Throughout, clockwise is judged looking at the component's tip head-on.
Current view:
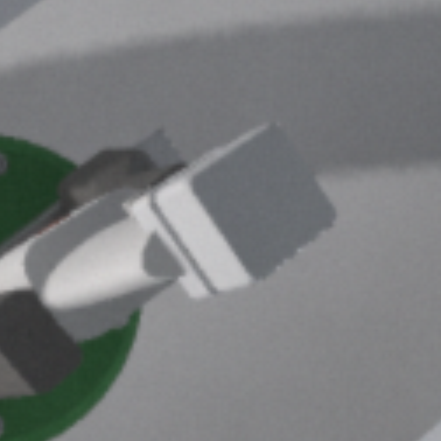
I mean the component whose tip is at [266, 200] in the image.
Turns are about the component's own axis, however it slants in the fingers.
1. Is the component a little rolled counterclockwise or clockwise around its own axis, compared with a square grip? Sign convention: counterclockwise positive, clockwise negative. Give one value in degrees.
-5
